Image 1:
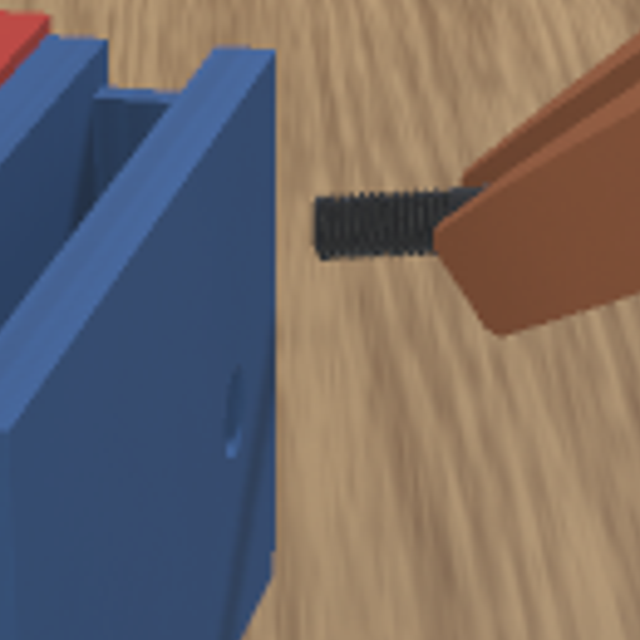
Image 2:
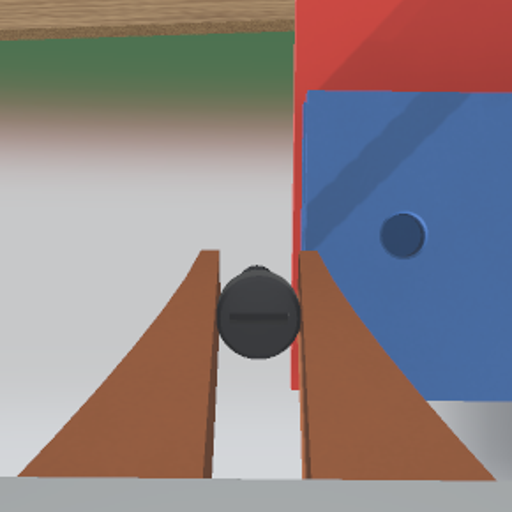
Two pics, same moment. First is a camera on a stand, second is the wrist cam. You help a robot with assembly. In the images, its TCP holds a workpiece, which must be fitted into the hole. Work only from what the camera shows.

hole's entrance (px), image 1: (235, 411)
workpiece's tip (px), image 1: (319, 228)
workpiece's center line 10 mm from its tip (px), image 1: (429, 222)
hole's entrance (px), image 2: (403, 235)
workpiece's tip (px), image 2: (256, 283)
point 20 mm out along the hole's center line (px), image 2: (423, 235)
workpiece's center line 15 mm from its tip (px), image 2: (257, 302)
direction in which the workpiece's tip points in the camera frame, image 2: [-0.02, -0.15, 0.99]
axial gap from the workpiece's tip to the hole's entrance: 2.2 mm
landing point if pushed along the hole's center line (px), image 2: (256, 282)
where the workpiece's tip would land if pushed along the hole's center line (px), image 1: (294, 226)

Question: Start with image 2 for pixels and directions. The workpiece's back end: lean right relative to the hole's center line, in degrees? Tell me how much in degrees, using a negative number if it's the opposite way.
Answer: 1

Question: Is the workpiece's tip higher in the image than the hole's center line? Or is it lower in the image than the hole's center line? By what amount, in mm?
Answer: 7.5 mm lower

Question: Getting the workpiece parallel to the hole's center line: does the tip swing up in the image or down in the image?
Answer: down

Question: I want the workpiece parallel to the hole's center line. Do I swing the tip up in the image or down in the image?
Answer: down

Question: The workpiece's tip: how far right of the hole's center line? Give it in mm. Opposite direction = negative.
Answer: -23.3

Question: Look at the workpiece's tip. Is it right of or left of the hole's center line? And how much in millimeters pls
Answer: 23.3 mm left
